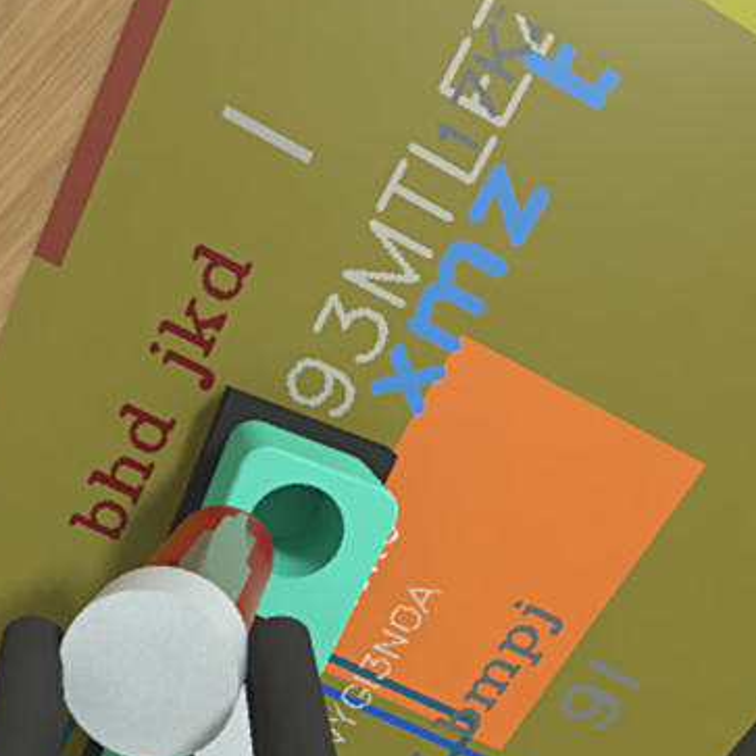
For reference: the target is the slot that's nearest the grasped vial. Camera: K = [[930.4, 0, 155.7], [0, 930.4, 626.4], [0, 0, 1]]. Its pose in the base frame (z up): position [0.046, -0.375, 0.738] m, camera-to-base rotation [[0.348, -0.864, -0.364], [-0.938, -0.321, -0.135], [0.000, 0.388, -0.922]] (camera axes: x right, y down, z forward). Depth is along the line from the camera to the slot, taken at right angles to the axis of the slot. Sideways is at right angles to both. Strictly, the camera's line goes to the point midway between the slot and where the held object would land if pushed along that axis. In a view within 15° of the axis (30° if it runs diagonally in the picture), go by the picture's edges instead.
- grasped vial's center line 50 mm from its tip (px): [181, 622]
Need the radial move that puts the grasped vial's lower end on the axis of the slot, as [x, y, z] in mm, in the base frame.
[6.9, -19.0, 0.0]
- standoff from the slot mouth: 20 mm
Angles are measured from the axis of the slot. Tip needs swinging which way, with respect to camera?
Toward the camera.
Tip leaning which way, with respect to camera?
Away from the camera.
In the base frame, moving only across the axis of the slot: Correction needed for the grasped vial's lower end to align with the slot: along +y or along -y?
-y
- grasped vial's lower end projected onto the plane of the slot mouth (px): [217, 531]
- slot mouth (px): [295, 531]
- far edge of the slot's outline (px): [309, 575]
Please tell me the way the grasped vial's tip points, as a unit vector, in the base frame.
[0.02, -0.23, -0.97]
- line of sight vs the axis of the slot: 18.9°
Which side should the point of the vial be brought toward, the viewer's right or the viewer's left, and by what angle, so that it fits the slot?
The viewer's left, 11.0°
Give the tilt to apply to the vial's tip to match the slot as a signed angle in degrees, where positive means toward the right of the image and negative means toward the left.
-11.0°
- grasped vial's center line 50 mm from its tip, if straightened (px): [239, 638]
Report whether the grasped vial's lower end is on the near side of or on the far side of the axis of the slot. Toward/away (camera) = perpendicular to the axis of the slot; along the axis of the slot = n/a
near side
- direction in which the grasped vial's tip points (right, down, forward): [0.22, -0.33, 0.92]
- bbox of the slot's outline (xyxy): [245, 483, 344, 578]
